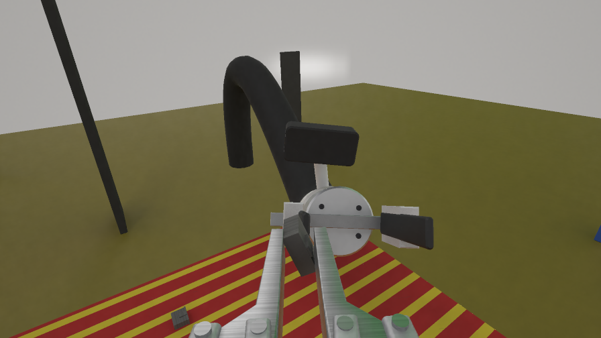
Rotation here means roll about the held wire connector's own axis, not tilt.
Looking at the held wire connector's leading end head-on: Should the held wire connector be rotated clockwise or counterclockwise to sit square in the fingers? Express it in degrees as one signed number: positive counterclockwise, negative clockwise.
21.4

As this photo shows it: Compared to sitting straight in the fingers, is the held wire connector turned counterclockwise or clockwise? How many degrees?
Counterclockwise, 21.4 degrees

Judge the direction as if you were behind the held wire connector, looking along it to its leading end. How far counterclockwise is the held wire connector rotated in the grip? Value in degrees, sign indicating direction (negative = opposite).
21.4
